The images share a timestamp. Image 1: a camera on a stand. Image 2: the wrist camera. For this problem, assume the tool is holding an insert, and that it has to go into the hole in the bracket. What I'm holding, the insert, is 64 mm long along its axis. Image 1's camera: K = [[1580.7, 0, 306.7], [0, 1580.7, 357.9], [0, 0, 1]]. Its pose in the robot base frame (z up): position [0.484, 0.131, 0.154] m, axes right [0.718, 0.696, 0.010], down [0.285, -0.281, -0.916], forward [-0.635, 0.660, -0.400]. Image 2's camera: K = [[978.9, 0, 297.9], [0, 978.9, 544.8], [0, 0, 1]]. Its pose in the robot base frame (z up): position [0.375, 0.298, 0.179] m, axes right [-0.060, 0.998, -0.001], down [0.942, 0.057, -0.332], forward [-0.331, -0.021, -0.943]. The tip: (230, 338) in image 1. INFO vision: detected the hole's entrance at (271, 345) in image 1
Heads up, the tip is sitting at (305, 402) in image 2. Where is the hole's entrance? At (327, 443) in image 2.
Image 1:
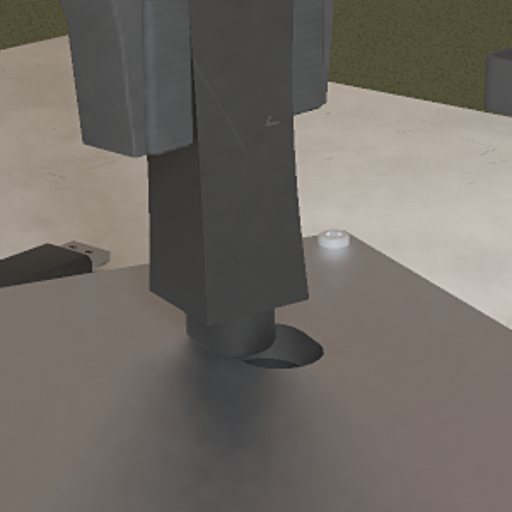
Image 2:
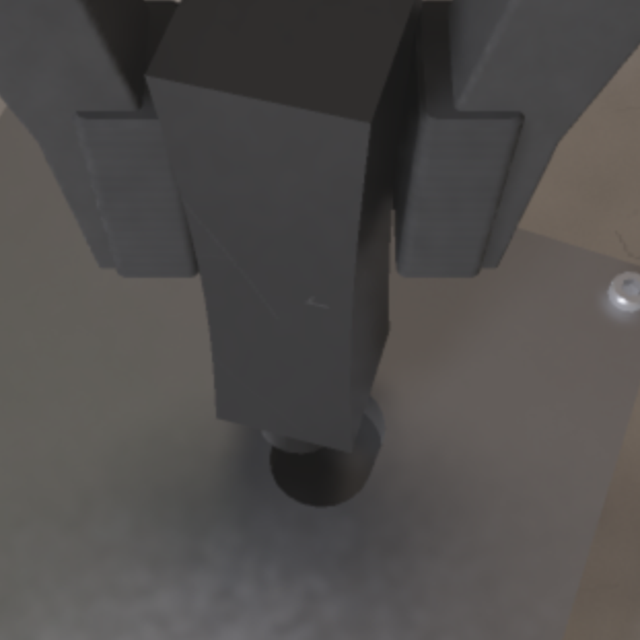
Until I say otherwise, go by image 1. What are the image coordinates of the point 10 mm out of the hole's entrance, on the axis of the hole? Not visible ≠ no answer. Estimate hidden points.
(271, 287)
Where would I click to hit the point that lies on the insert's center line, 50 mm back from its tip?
(213, 33)
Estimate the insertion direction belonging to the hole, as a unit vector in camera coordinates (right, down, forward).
[-0.01, 0.92, 0.40]
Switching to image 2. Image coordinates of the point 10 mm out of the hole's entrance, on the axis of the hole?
(329, 410)
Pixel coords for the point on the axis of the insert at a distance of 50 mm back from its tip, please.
(296, 139)
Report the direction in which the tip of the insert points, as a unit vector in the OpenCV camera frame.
[0.02, 0.37, 0.93]
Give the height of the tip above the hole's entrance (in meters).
0.0005 m
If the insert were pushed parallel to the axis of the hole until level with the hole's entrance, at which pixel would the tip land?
(305, 403)
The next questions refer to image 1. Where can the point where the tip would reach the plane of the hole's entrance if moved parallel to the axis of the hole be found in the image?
(230, 340)
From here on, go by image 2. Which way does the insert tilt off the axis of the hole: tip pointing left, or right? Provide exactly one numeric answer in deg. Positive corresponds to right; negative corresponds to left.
1
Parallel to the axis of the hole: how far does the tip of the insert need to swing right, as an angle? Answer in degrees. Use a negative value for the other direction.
-1
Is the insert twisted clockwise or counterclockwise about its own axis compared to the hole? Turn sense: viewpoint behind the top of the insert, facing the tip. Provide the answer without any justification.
counterclockwise
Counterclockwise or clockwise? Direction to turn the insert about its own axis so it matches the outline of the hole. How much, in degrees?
clockwise, 4 degrees
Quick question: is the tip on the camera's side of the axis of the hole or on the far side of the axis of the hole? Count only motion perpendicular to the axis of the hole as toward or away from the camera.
far side
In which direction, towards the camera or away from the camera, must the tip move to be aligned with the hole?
towards
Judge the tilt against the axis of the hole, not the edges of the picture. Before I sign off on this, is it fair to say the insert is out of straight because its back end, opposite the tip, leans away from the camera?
Yes
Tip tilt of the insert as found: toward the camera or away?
As found, the tip is tilted 2° toward the camera.
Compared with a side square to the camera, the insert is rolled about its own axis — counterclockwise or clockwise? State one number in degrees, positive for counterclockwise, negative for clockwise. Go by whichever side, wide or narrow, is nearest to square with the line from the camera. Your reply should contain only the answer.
-18
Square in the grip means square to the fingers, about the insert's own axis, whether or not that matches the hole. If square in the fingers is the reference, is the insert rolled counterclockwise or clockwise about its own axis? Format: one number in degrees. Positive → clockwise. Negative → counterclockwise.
17
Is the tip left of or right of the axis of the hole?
left
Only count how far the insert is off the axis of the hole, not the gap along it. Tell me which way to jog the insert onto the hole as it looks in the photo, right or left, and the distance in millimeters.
Right, 3.4 millimeters
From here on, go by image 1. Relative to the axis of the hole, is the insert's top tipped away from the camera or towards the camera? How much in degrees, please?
away, 1 degree
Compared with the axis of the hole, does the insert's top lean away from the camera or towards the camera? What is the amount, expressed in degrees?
away, 1 degree
